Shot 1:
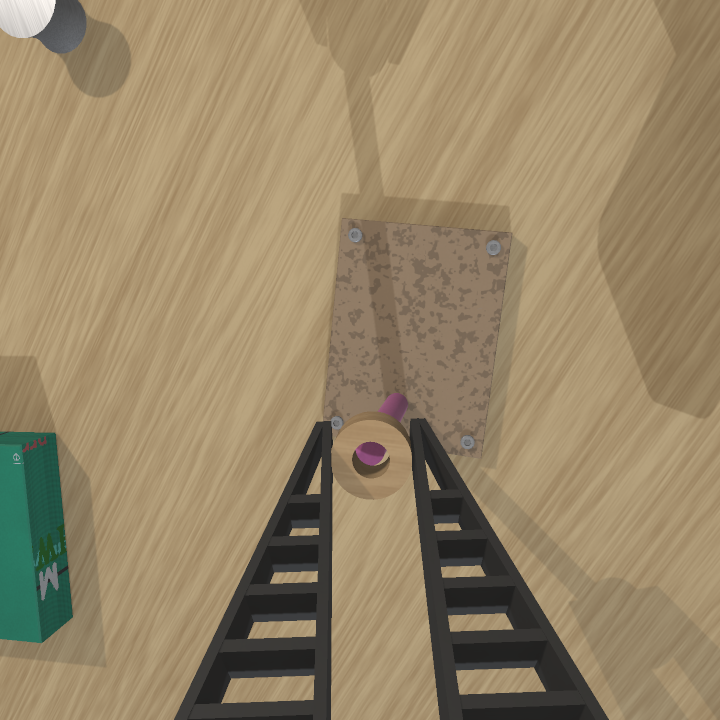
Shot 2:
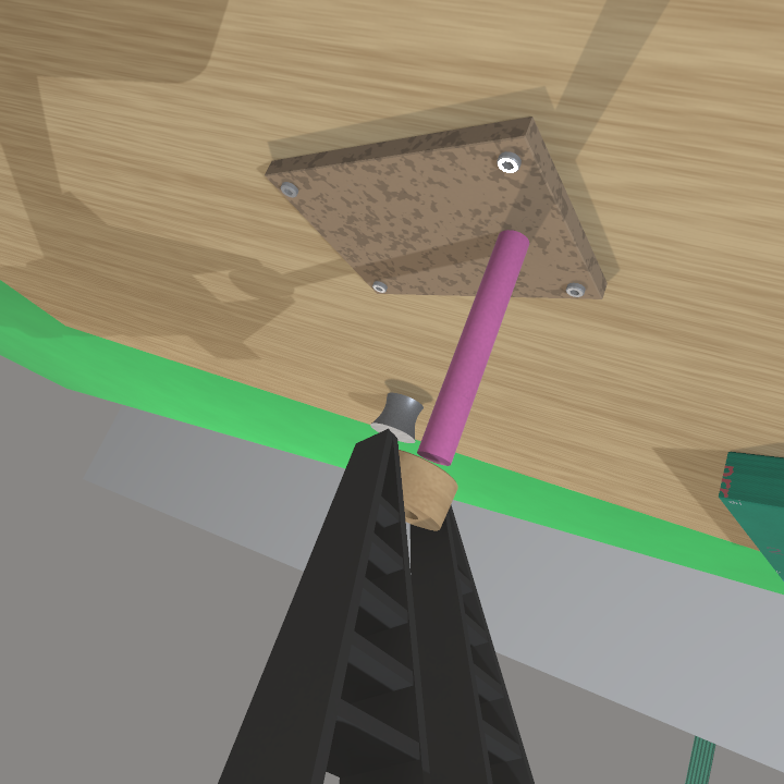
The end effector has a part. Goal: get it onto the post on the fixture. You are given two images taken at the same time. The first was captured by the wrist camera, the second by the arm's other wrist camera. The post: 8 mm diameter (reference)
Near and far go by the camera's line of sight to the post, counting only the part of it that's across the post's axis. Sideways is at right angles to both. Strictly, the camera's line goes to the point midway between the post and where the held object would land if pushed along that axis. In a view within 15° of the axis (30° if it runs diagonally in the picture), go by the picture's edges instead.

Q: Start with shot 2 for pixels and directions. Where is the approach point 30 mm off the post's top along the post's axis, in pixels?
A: [385, 591]

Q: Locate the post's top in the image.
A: [433, 458]

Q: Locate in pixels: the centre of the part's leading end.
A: [418, 469]

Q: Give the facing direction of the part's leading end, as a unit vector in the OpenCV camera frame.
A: [0.43, -0.83, 0.35]

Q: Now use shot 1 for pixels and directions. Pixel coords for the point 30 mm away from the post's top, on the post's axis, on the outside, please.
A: [344, 492]

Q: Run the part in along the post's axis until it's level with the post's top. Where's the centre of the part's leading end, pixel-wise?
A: [375, 444]

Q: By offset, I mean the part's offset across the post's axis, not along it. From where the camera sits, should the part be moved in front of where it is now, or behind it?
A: behind

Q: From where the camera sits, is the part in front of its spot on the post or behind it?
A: in front

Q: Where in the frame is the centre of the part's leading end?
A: [373, 448]

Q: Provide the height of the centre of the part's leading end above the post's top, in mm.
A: 3 mm

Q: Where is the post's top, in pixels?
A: [368, 450]

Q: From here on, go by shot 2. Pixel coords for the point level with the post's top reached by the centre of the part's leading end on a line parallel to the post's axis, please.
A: [424, 454]

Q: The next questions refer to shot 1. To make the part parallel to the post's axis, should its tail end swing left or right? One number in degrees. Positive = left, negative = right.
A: 5

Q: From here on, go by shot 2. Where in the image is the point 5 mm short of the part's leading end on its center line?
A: [409, 489]

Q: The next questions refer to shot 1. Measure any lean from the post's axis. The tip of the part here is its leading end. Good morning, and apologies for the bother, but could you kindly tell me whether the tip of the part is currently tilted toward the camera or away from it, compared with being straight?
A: Away
